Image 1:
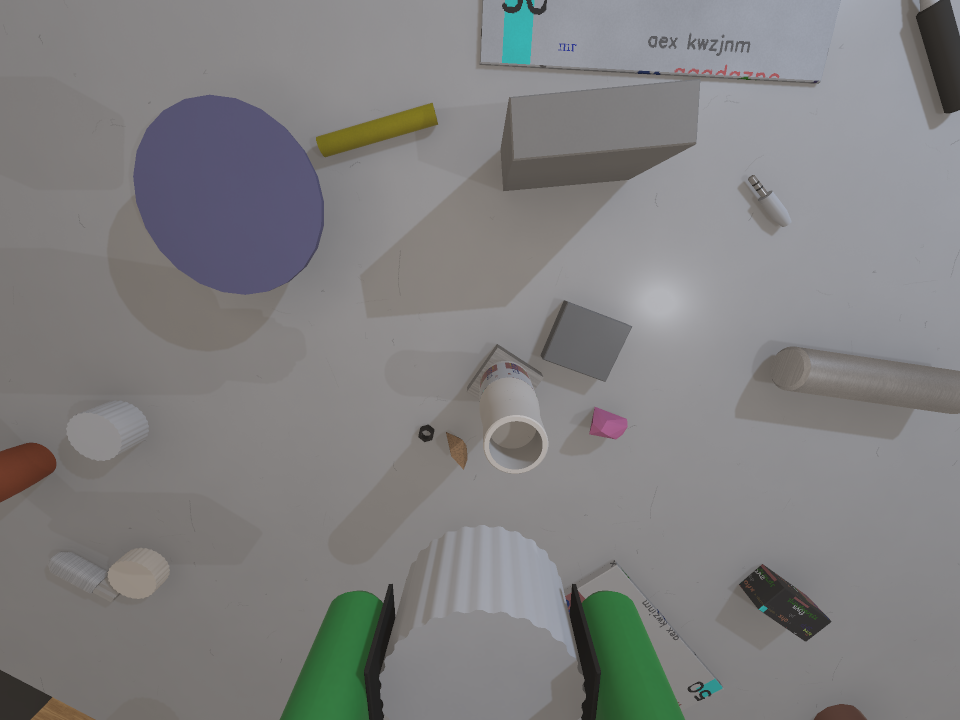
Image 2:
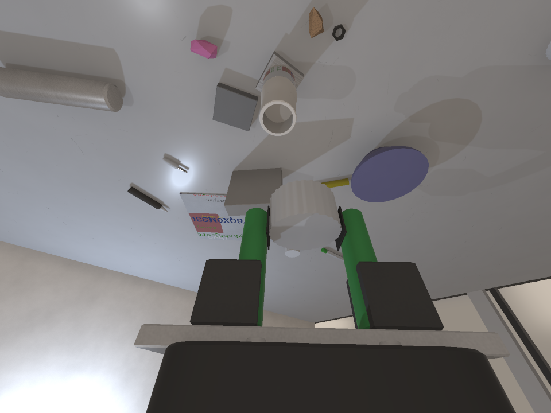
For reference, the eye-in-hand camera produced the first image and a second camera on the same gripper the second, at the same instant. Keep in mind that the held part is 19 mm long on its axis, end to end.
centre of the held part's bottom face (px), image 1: (483, 593)
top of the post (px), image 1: (515, 445)
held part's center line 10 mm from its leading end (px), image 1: (482, 640)
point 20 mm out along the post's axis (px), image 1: (520, 473)
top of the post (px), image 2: (277, 119)
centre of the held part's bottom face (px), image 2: (301, 202)
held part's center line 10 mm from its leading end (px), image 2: (303, 218)
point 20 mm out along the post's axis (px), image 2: (277, 133)
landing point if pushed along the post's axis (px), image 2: (296, 128)
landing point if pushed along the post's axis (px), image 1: (483, 429)
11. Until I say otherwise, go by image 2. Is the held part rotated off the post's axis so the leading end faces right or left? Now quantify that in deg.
1° left
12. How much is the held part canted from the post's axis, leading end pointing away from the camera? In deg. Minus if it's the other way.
-3
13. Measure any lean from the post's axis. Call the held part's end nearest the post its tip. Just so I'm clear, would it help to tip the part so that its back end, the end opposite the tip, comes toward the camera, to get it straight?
Yes
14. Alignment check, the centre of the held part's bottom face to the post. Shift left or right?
left
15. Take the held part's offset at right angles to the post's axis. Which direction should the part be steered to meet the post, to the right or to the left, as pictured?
It should be steered to the left.
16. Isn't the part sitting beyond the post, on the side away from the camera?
Yes
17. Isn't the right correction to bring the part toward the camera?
Yes
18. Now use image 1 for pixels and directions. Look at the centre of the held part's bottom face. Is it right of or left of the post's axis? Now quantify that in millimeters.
13.1 mm left
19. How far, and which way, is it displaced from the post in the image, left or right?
13.1 mm left
